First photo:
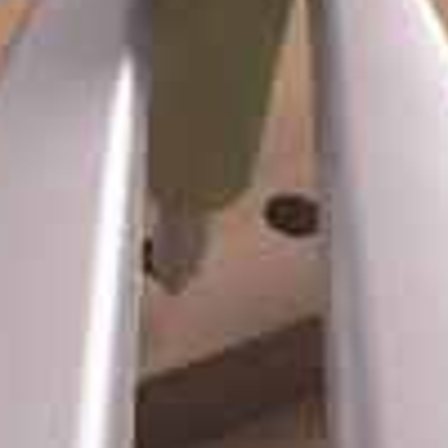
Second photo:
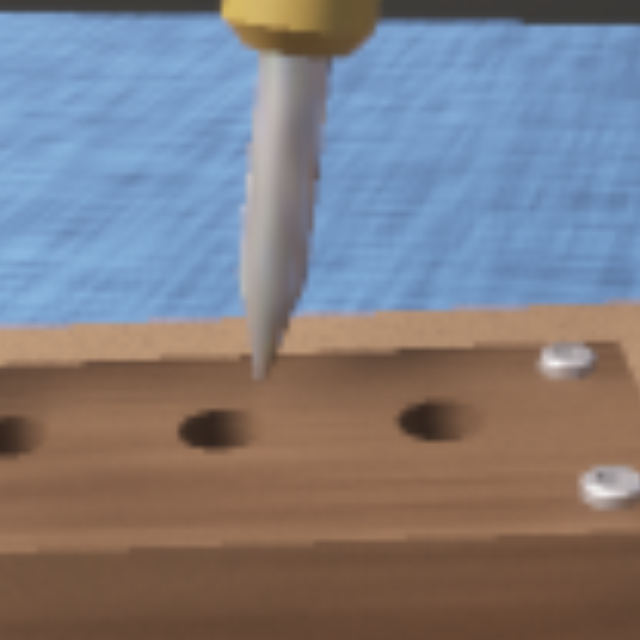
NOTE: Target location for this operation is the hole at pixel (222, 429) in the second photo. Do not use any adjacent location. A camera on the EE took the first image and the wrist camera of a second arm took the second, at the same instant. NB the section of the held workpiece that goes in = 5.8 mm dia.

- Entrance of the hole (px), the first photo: [167, 258]
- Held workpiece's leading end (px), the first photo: [171, 295]
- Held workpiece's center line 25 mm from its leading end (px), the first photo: [190, 182]
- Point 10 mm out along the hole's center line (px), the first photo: [178, 202]
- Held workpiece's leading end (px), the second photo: [261, 380]
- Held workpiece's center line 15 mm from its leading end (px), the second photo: [280, 202]
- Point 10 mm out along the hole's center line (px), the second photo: [215, 315]
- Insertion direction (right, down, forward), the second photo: [0.05, 0.83, 0.56]
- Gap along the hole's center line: 1.4 mm
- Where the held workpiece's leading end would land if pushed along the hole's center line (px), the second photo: [262, 395]
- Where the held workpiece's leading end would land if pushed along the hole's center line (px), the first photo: [169, 303]
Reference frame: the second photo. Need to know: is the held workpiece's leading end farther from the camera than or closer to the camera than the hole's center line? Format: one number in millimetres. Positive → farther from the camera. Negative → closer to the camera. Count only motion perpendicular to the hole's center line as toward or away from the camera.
6.1
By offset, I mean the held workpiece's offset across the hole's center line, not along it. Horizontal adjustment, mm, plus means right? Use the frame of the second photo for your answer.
-3.5 mm
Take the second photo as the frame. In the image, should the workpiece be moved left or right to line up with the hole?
Left
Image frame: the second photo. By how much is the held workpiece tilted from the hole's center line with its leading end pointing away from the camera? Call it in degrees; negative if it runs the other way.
-8.4
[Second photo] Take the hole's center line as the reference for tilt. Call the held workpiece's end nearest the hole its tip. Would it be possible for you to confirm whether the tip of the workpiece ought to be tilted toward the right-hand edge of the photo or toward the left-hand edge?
It ought to be tilted toward the right-hand edge.
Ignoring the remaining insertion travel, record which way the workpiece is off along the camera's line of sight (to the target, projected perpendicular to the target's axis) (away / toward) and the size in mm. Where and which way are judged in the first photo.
Toward, 6.9 mm
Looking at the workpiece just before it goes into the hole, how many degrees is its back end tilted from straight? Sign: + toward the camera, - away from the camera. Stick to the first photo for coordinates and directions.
+12.1°
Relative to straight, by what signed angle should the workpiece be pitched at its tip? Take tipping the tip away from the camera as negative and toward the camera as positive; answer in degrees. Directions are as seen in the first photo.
+12.1°
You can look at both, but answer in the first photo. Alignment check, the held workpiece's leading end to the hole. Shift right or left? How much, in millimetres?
1.3 mm left
